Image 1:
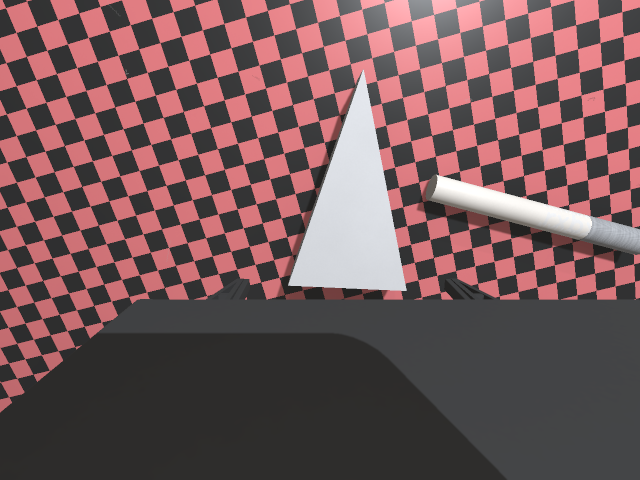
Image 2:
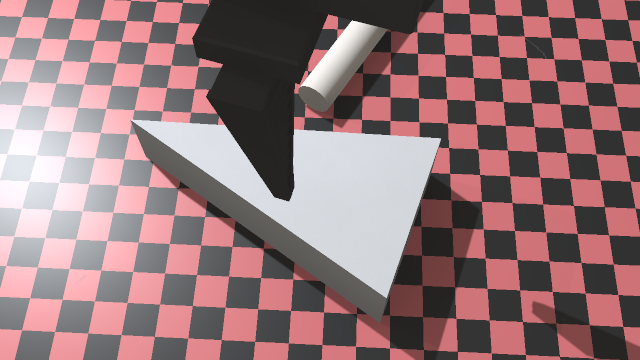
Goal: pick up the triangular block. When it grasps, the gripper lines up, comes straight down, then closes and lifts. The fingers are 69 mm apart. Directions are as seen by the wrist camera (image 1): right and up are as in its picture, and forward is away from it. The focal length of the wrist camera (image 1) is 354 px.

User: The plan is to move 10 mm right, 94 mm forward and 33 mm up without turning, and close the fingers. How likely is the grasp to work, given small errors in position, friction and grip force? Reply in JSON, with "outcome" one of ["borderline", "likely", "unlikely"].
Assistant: {"outcome": "likely"}

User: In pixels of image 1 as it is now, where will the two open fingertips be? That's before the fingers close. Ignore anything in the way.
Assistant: (296, 211) and (407, 211)
